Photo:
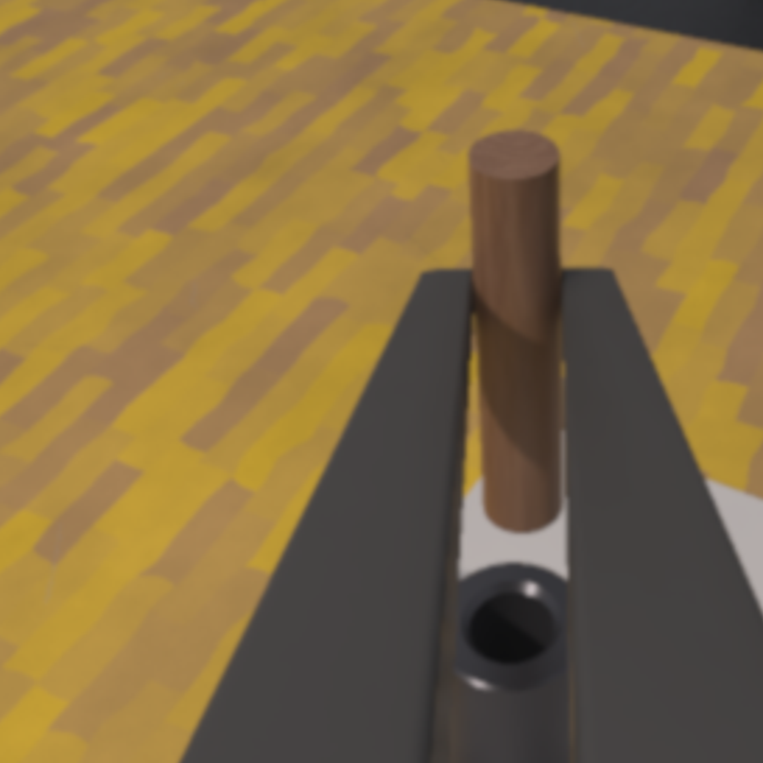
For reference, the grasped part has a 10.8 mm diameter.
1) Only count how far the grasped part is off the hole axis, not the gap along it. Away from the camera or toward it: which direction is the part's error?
Away from the camera.
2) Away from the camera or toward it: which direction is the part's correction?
Toward the camera.
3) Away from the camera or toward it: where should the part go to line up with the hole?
Toward it
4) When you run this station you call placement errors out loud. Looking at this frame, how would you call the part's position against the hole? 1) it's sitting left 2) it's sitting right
2
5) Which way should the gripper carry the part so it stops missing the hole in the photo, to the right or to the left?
It should carry it to the left.
